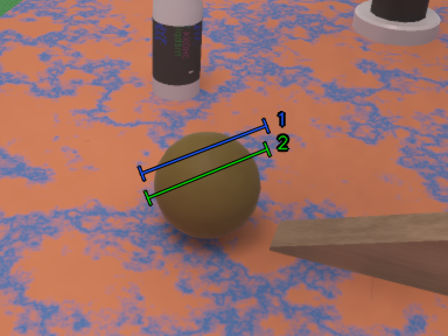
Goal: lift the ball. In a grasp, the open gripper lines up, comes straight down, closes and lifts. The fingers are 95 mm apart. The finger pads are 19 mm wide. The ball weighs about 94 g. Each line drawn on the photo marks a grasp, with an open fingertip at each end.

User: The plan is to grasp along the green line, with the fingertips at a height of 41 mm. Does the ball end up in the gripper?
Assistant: Yes.
